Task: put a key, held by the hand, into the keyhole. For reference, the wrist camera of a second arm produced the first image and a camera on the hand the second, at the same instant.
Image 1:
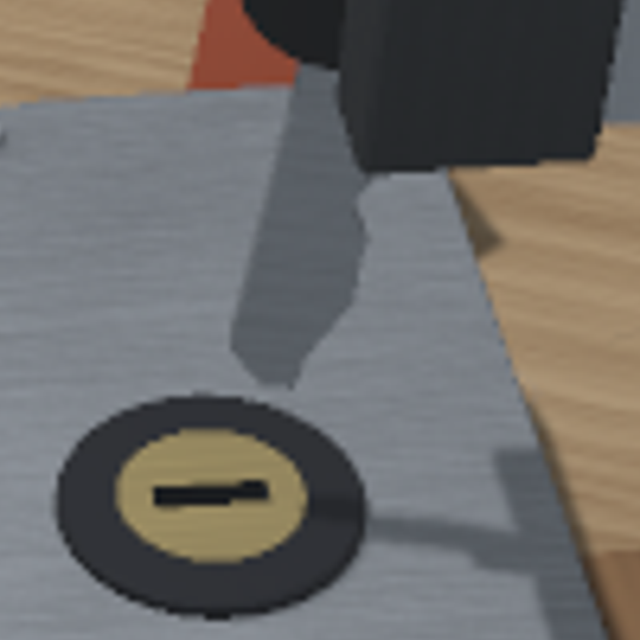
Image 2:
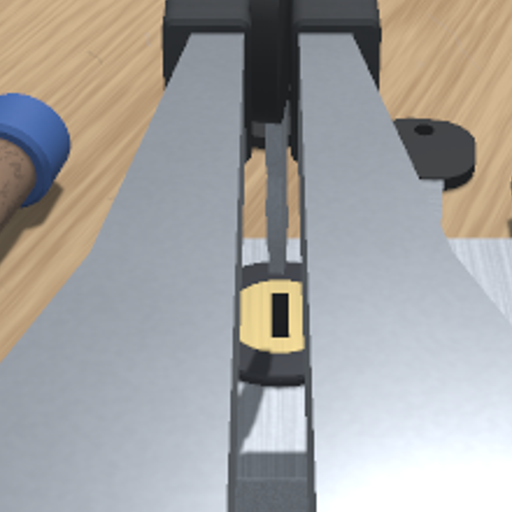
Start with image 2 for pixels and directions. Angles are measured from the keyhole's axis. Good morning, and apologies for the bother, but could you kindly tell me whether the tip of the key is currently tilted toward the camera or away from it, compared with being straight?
Away
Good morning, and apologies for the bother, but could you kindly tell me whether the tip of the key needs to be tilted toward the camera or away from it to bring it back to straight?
Toward
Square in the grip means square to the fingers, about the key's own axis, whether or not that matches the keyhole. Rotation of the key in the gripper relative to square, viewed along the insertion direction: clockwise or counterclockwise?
Clockwise
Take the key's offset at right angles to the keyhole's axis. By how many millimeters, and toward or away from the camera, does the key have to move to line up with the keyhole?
4 mm away from the camera.
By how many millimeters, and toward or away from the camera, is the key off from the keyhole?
4 mm toward the camera.
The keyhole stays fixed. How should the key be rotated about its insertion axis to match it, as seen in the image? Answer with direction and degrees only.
counterclockwise 6.6 degrees
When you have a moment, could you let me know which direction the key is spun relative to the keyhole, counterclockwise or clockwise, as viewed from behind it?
Clockwise
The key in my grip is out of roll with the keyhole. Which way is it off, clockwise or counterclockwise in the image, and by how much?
Clockwise, by 6.6°.
